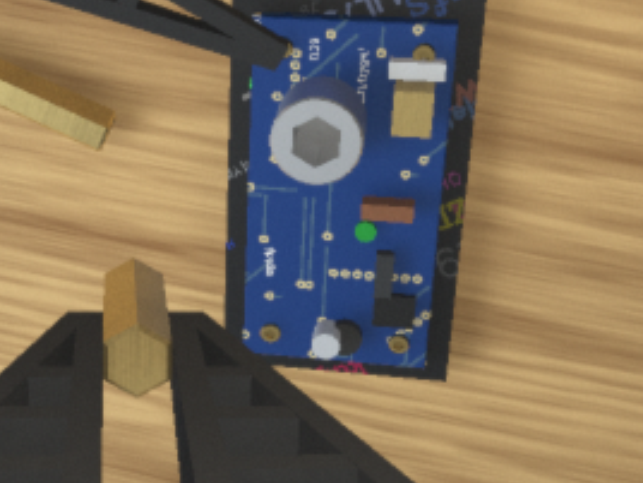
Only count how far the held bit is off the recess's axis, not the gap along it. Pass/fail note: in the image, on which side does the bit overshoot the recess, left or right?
Left
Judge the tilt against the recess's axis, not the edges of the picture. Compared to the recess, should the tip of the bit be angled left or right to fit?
Right.
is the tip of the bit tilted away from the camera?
yes
